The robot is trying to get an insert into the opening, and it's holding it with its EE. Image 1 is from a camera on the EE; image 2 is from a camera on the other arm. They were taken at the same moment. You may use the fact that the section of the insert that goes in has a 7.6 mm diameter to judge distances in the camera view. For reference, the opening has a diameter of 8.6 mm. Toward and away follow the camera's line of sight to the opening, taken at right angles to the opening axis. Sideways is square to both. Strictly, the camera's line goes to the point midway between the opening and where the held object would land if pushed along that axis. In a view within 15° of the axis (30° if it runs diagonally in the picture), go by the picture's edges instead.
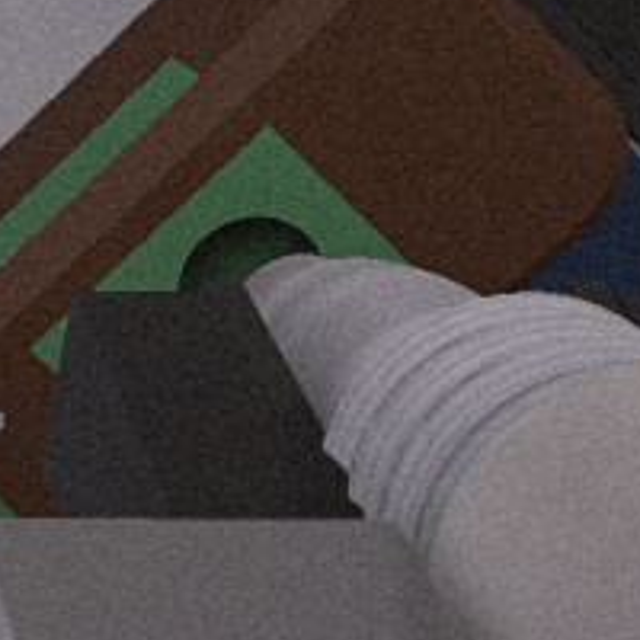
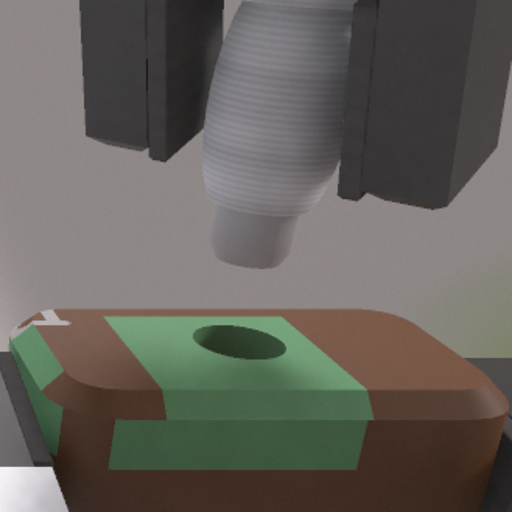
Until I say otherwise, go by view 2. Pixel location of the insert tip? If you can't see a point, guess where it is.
[246, 258]

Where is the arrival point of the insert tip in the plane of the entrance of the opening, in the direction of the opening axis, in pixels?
[232, 335]

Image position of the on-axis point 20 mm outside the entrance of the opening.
[275, 144]

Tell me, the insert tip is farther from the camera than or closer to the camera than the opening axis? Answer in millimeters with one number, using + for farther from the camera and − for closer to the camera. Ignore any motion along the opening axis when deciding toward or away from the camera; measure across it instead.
1.5

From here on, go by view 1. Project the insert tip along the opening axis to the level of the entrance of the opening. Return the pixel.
[233, 268]

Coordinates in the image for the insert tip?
[286, 313]

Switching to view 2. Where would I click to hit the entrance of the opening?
[238, 341]

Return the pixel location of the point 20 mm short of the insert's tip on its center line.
[291, 52]

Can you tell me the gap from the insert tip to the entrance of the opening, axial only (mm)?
8.2 mm

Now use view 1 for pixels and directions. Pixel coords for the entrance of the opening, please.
[252, 287]

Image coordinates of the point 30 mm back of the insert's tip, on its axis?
[564, 517]

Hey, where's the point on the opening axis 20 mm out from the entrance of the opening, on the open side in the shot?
[395, 407]
